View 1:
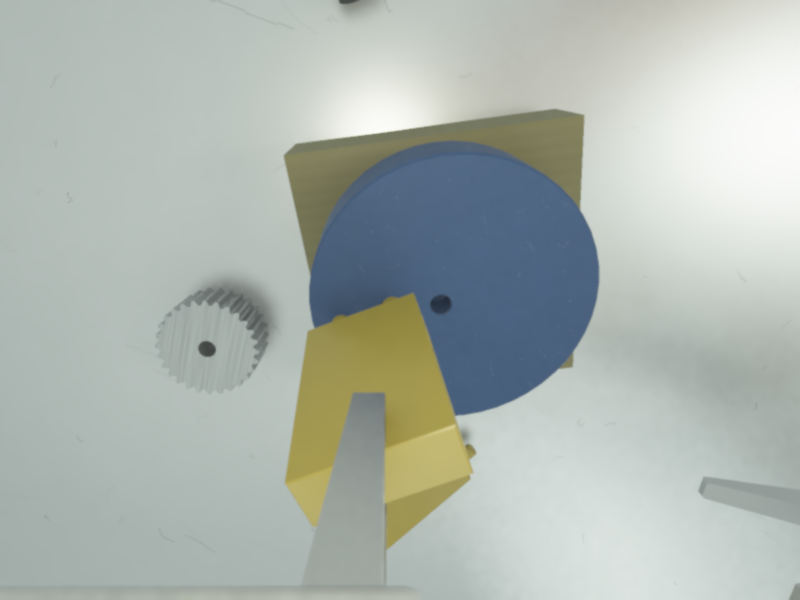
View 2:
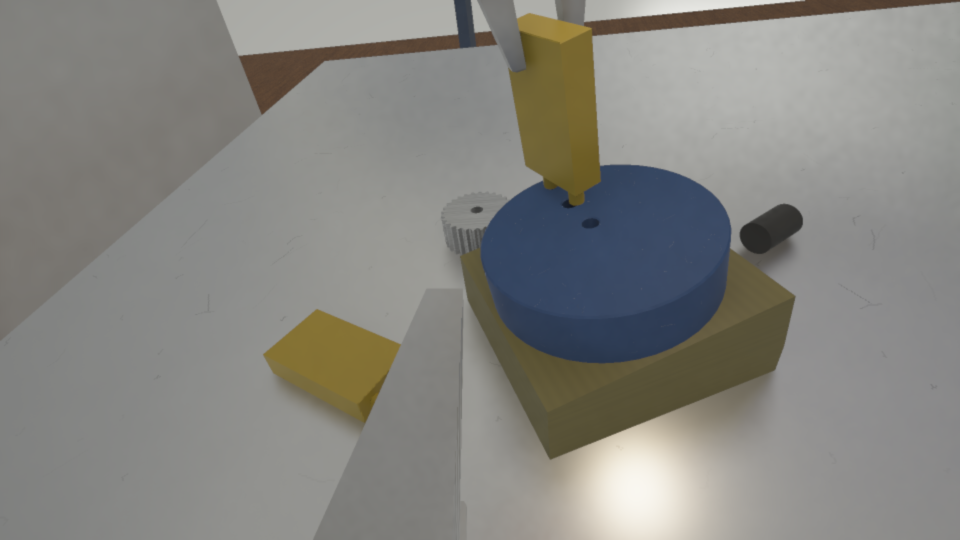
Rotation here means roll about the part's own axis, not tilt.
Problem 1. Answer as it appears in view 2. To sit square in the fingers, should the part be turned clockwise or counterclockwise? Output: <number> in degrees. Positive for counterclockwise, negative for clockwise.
-19
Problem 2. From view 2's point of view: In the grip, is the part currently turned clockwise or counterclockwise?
Counterclockwise
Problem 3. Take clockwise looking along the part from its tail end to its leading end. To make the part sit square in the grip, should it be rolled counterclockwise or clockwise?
Clockwise
